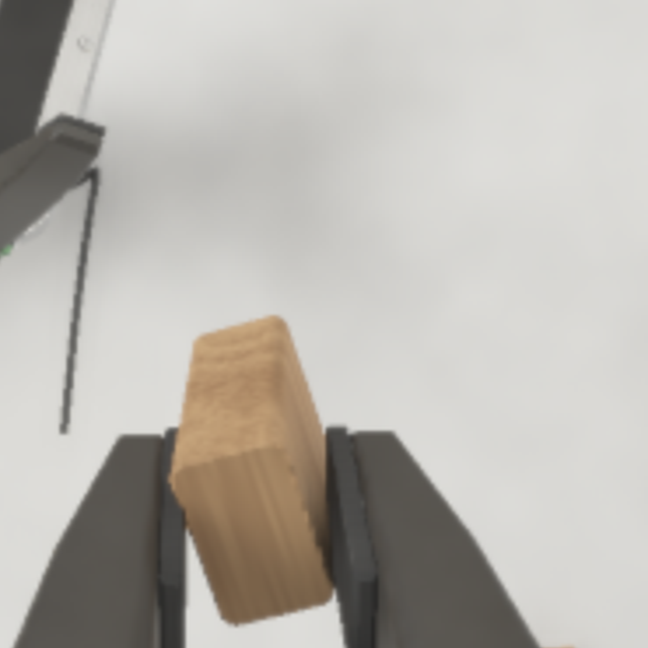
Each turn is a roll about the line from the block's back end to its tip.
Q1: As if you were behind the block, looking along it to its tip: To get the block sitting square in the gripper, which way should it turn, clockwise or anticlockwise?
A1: Clockwise
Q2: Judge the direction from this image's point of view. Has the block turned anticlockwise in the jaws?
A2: Yes
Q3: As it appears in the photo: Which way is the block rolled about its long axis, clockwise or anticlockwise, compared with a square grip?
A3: Anticlockwise
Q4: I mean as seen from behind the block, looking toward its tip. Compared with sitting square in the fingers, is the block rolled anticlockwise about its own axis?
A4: Yes
